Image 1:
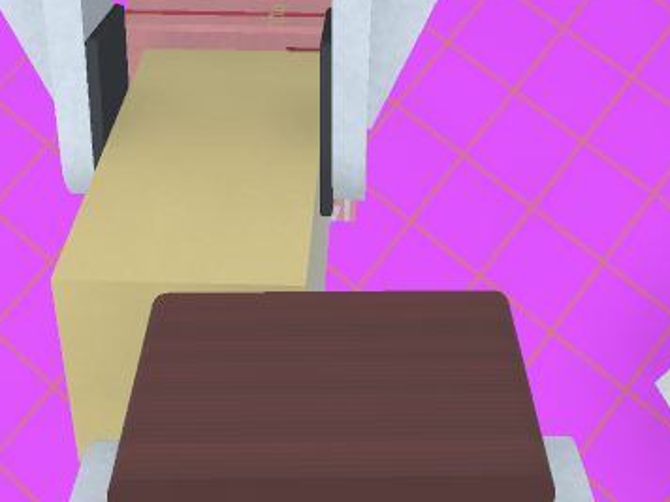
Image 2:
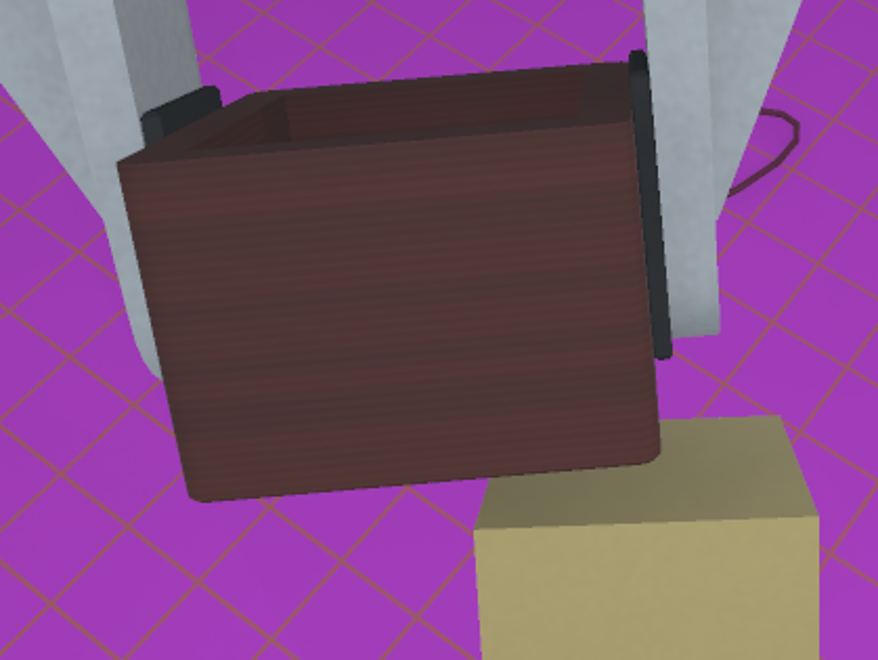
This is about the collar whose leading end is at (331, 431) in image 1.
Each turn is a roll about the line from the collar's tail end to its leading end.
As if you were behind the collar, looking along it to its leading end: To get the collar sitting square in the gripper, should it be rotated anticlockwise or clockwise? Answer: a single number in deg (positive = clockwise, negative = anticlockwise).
0
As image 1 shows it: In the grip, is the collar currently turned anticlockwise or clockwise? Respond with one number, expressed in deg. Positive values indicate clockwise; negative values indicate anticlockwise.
0
